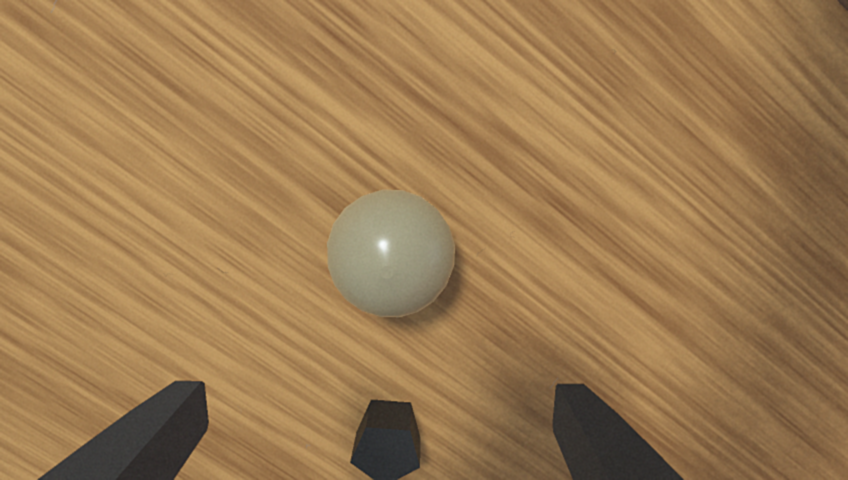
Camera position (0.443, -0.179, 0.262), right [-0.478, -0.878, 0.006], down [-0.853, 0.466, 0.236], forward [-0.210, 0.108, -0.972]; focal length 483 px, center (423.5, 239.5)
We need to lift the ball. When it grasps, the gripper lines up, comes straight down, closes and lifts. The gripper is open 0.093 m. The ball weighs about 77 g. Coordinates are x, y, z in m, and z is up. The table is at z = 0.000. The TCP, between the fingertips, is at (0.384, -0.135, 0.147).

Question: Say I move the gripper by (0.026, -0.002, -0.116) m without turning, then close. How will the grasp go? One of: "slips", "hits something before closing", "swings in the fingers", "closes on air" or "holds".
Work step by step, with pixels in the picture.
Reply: Open fingertips: (282, 226) and (472, 228)
Their height above the table: 0.031 m
Way in: clear.
The fingers overlap it by 0.031 m from their tips.
Width at the pads: 0.061 m
Once gripped, the pads press on it about 20° from head-on.
Weight: about 77 g
Center of mass: (391, 253), 0.013 m horizontally from the middle of where it's gripped
The pads can hold that.
Answer: holds

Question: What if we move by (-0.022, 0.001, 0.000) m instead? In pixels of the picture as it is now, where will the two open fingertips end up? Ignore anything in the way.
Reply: (248, 468) and (582, 470)

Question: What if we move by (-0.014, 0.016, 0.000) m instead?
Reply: (188, 468) and (523, 470)

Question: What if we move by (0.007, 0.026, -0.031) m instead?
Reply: (170, 368) and (449, 370)

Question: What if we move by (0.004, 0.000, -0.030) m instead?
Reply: (239, 341) and (524, 343)

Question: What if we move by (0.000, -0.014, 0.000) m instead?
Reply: (249, 380) and (600, 383)

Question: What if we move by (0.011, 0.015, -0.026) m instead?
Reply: (182, 349) and (473, 351)

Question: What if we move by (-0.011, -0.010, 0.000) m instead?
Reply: (262, 419) and (605, 421)

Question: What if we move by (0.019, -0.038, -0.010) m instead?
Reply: (297, 266) and (640, 269)
